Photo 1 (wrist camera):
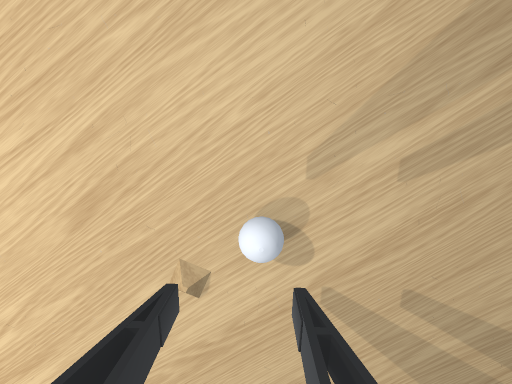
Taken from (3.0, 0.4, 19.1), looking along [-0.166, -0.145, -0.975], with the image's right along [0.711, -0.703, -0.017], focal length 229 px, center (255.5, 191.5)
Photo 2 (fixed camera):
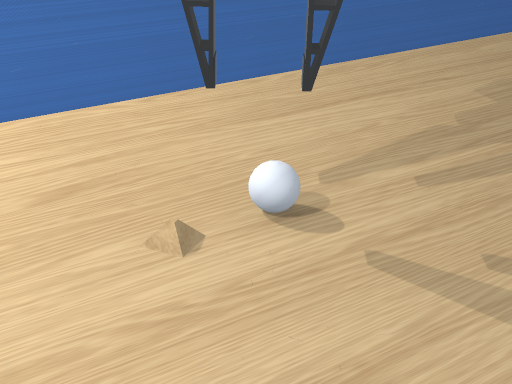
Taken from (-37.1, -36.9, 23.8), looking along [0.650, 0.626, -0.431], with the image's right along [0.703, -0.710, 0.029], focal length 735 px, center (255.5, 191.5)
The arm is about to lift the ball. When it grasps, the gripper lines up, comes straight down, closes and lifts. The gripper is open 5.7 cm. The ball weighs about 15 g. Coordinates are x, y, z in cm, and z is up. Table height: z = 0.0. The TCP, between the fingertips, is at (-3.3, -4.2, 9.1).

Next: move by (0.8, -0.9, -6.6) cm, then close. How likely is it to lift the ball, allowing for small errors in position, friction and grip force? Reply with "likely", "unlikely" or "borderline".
borderline

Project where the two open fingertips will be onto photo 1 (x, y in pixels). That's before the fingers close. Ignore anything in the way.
(223, 242) and (296, 244)

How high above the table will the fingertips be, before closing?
2.5 cm

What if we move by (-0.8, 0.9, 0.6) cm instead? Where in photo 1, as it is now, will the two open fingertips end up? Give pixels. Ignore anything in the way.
(149, 304) and (269, 308)

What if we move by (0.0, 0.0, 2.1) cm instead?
(161, 330) and (299, 335)

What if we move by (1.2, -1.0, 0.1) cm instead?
(209, 297) and (324, 301)

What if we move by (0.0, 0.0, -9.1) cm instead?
(214, 229) and (278, 231)
